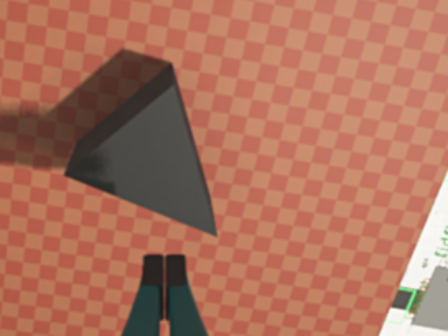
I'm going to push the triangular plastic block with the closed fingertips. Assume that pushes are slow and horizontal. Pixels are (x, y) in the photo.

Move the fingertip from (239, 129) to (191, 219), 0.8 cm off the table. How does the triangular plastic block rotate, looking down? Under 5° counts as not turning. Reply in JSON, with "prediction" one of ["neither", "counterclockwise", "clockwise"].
{"prediction": "clockwise"}
